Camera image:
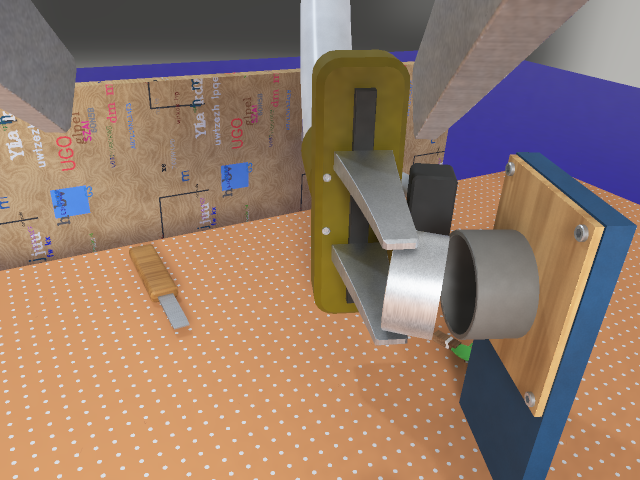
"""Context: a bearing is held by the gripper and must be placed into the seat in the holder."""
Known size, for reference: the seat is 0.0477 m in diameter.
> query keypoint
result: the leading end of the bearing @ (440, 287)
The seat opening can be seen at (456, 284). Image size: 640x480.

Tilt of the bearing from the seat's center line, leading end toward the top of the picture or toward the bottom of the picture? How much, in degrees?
down, 12°
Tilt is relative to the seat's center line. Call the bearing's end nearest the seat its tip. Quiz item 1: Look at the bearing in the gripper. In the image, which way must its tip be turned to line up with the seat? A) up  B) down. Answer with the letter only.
A
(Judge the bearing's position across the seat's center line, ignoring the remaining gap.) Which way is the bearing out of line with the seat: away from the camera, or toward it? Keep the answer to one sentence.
It is out of line toward the camera.
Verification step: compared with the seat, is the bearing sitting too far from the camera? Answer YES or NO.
NO
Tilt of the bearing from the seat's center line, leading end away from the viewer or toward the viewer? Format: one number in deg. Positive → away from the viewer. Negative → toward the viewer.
-18
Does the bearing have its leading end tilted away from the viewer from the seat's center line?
no
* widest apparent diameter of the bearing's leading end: 106 px
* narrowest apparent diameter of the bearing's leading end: 2 px
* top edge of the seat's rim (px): (454, 235)
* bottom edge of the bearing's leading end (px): (431, 339)
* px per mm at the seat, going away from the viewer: 0.7
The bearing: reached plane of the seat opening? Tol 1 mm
no
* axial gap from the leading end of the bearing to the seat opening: 0.0147 m
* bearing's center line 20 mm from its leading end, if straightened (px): (396, 288)
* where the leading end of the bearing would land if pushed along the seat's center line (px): (472, 287)
